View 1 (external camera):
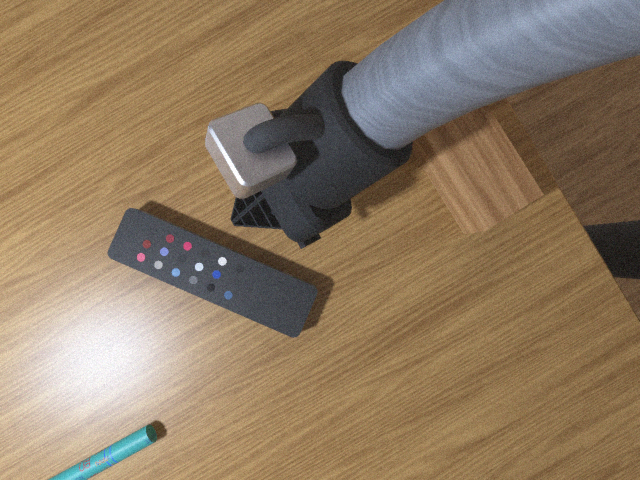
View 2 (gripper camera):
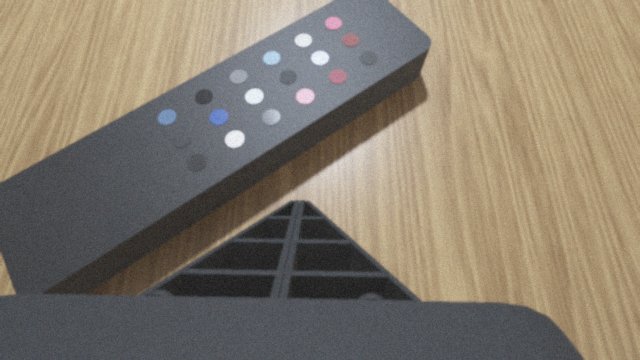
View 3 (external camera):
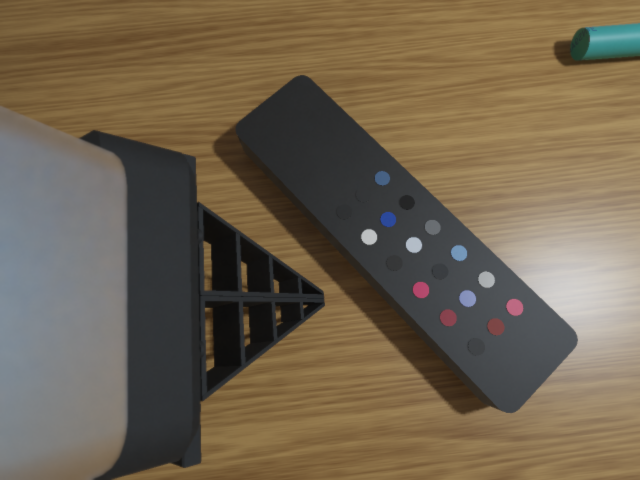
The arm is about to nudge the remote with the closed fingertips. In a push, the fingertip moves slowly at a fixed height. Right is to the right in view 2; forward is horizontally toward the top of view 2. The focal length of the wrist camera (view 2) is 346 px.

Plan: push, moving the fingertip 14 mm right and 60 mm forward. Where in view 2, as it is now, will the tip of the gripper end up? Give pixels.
(335, 79)

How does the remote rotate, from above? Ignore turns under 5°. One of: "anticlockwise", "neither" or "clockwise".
anticlockwise
